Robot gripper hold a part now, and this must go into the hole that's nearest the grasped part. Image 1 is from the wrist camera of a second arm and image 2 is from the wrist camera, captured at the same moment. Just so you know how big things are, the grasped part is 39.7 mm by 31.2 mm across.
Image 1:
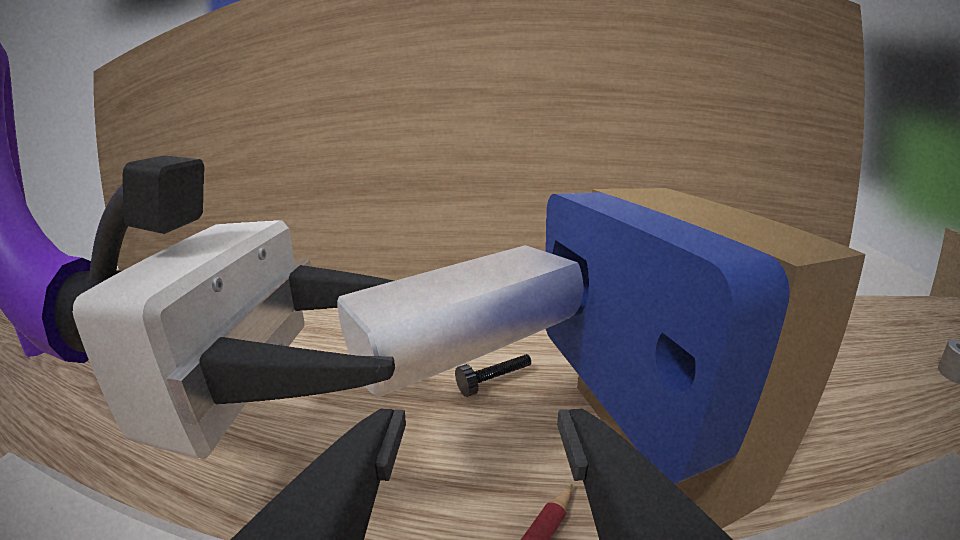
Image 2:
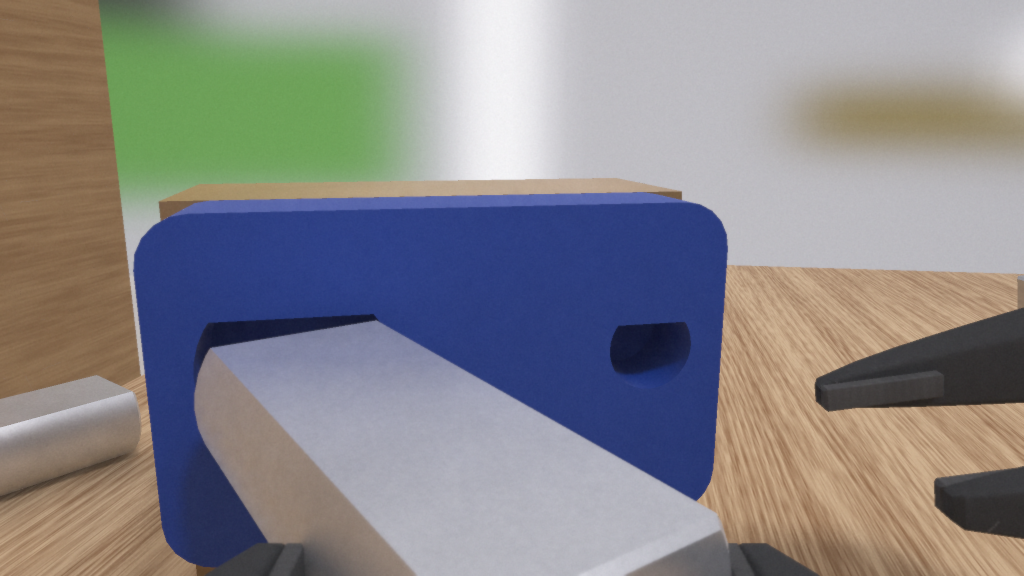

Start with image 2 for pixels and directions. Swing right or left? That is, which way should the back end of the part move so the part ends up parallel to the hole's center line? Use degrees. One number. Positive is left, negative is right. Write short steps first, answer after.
Tip at (299, 386)
50 mm back along its center line: (419, 495)
If it were straight, that would be at (278, 514)
The difference has a component of 137.6 px right
At about 7.32 px/mm, that's 137.6 / 7.32 = 18.8 mm
Its back end leans asin(18.8 / 50) = 22° that way, so its tip points left
So: +22
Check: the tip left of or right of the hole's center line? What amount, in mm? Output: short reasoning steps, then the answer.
Tip at (299, 386), hole at (296, 371)
Gap along the axis ≈ 8.8 mm
Pushed straight in, it lands at (302, 372)
Its miss has a component of 6.0 px right
Scale that way ≈ 4.96 px/mm
Offset = 6.0 / 4.96 = 1.2 mm
So: 1.2 mm right
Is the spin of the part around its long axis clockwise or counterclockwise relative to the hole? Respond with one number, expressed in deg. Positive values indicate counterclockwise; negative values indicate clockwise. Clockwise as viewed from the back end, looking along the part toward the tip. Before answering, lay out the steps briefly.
Across its tip, its midline runs from (200, 407) to (385, 368)
Matched to the hole, that would run from (200, 407) to (385, 368)
So it's rolled about 0°
So: 0
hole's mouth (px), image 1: (568, 273)
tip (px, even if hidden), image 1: (551, 277)
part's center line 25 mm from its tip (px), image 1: (507, 292)
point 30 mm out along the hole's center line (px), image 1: (505, 280)
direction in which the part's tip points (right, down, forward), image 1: [0.81, -0.24, 0.53]
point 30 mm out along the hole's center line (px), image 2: (285, 428)
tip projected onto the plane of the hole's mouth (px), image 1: (569, 275)
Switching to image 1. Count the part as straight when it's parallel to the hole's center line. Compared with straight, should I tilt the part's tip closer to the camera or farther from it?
Closer to the camera.
